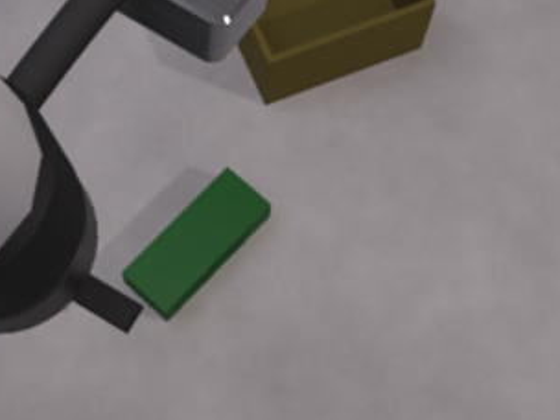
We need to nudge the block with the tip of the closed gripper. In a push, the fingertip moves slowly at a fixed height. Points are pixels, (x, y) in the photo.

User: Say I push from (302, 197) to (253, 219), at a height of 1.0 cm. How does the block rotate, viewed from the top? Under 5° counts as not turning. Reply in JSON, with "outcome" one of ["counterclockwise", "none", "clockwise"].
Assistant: {"outcome": "none"}
